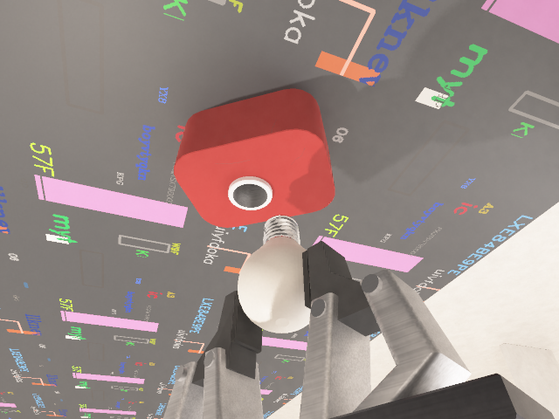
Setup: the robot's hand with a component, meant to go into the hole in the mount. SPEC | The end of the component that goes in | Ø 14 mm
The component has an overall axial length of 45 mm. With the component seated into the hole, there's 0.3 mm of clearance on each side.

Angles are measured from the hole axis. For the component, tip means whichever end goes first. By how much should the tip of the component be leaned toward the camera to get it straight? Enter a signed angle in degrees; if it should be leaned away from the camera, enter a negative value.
13.8°
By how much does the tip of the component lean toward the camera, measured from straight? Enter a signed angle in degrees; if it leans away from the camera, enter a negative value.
-13.8°
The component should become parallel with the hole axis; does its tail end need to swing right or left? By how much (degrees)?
right, 1.1°
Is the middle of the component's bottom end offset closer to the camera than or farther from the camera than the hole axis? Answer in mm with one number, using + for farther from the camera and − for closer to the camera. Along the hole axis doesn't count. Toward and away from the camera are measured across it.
1.0
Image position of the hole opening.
(250, 196)
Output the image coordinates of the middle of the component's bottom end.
(281, 228)
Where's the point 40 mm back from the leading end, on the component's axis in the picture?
(282, 308)
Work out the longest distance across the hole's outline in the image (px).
35 px
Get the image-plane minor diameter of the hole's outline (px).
24 px
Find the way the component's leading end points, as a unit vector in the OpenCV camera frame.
[-0.01, -0.56, 0.83]
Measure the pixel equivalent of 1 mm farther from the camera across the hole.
1.6
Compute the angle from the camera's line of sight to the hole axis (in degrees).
46.3°
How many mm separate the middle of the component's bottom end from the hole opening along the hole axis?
16.2 mm
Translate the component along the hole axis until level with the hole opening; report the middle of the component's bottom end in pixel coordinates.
(280, 198)
